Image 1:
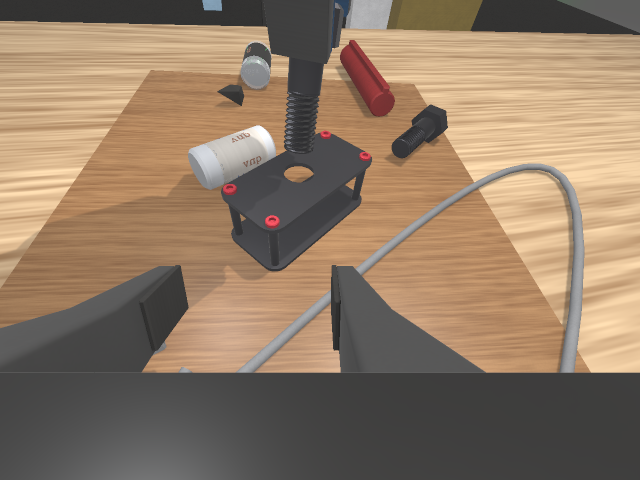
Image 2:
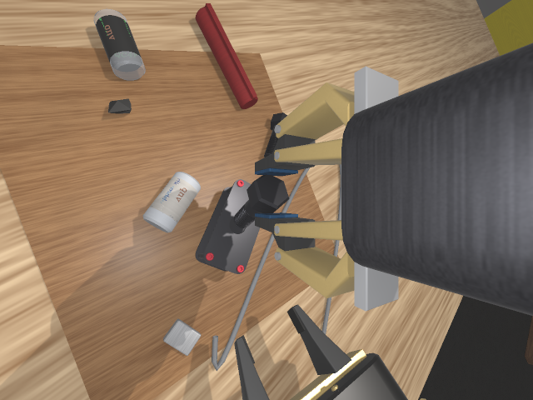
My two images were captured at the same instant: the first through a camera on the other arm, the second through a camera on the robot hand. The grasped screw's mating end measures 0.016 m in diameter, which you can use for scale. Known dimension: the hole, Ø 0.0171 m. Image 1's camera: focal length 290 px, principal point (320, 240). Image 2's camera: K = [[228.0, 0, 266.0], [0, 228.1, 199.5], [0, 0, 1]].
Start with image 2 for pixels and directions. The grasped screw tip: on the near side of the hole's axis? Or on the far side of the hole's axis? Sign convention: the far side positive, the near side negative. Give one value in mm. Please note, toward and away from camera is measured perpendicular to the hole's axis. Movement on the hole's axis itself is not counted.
-1
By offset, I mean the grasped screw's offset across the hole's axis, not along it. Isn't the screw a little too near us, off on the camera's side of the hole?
Yes
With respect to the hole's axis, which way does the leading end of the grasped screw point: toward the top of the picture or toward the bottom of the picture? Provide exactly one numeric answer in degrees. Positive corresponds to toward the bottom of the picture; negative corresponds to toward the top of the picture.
14.2
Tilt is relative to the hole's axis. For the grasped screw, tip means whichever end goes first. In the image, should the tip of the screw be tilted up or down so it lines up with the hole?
up
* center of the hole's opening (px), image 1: (299, 172)
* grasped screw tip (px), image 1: (298, 148)
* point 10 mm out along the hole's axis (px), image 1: (299, 156)
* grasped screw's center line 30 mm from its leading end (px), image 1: (304, 84)
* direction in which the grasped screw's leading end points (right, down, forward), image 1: [-0.14, 0.79, 0.60]
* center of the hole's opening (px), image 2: (237, 225)
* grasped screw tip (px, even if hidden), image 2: (241, 220)
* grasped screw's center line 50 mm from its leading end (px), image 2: (266, 195)
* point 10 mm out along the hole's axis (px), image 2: (242, 224)
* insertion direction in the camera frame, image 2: [-0.49, 0.19, 0.85]
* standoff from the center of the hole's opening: 13 mm
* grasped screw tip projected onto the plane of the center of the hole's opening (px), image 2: (236, 222)
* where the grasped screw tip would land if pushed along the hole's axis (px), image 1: (297, 168)
